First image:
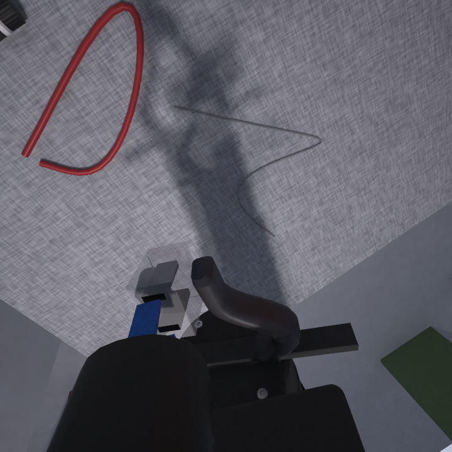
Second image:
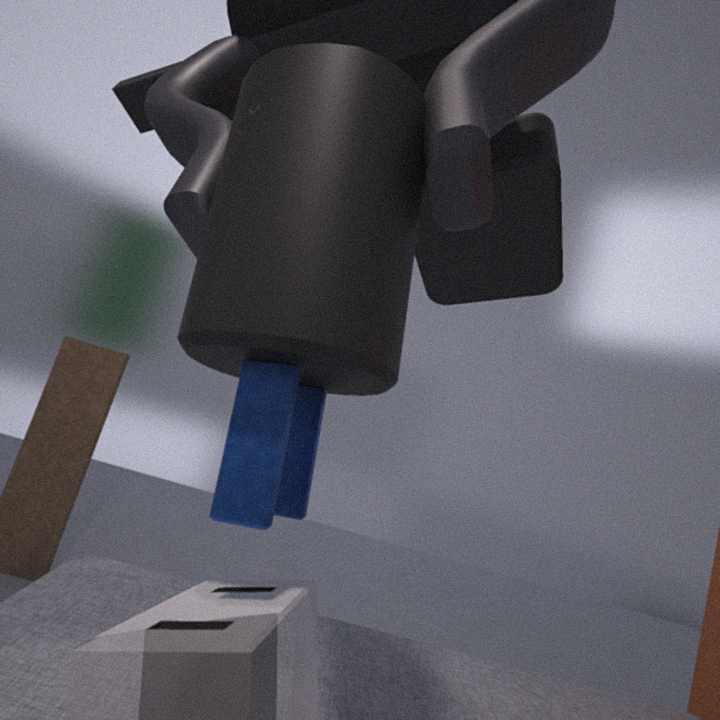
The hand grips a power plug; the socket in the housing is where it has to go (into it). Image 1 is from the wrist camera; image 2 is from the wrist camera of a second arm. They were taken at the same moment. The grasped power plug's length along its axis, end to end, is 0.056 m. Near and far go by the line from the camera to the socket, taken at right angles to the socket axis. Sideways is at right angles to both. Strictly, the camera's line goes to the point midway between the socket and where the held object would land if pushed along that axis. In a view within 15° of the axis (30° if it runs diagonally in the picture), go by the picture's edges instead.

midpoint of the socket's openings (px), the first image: (161, 313)
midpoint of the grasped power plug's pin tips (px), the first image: (157, 320)
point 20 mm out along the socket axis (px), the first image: (139, 373)
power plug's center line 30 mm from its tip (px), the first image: (138, 438)
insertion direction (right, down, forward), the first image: [0.07, -0.45, 0.89]
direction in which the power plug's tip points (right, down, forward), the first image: [-0.11, -0.40, 0.91]
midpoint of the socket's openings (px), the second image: (221, 605)
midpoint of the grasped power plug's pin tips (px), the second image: (262, 520)
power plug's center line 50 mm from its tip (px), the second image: (332, 152)
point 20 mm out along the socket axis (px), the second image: (228, 411)
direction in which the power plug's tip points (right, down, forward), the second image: [-0.15, 0.96, -0.23]
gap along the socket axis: 7.8 mm
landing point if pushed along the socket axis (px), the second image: (261, 593)
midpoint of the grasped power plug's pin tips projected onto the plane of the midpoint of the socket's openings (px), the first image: (164, 301)

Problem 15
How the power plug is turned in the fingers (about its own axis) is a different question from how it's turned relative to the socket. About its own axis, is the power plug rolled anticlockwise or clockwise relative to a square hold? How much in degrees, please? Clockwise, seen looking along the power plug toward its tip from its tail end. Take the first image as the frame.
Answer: anticlockwise, 7°

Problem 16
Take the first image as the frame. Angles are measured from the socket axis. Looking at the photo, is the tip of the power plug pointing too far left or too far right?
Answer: It's pointing too far left.

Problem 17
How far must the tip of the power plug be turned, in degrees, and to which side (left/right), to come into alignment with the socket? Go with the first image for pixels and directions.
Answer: 8 degrees, right

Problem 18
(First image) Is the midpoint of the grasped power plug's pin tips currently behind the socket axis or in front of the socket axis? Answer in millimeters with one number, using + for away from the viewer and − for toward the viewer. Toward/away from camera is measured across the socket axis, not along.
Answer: -5.2

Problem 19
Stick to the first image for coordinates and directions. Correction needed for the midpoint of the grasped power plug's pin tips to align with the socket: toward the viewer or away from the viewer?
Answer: away

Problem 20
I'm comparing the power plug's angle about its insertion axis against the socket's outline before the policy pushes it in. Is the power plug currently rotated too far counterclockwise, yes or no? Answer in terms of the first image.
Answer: No.

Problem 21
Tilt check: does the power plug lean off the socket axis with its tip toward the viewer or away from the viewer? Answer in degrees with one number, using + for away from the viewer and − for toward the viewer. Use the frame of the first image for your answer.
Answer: 7

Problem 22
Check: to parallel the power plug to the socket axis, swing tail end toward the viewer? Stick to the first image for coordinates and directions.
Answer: no

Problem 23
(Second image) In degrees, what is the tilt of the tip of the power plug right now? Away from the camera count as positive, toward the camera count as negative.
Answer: +3°

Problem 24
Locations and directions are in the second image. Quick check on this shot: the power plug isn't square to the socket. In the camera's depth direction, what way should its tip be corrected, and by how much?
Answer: Toward the camera, 3°
